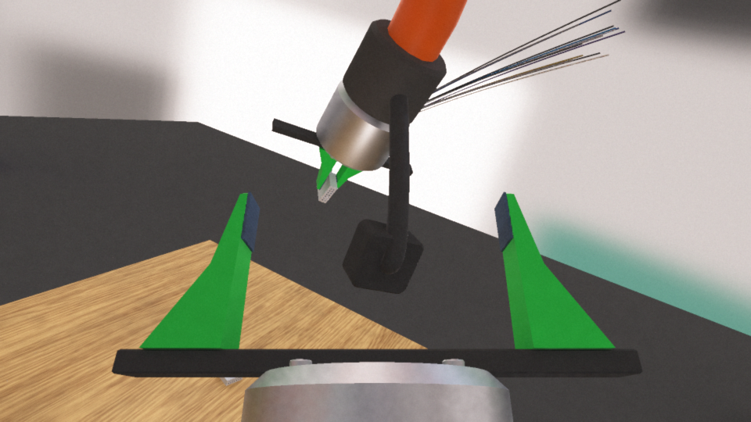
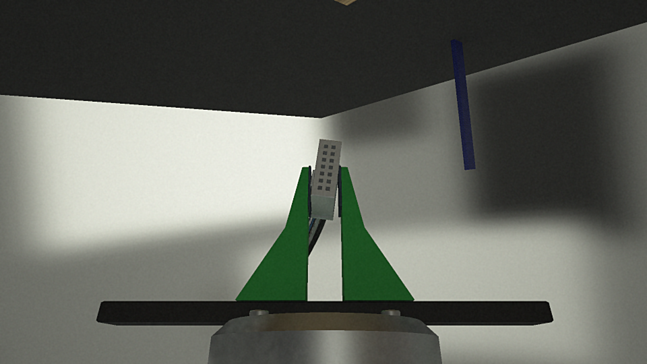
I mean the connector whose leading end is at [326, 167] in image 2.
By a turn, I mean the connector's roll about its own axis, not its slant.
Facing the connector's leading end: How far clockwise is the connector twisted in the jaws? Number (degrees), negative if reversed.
7
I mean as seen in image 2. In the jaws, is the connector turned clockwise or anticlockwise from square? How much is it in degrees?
Clockwise, 7 deg
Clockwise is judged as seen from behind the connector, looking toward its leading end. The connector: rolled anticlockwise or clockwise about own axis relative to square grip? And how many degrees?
Anticlockwise, 7 deg
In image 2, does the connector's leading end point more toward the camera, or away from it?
Toward
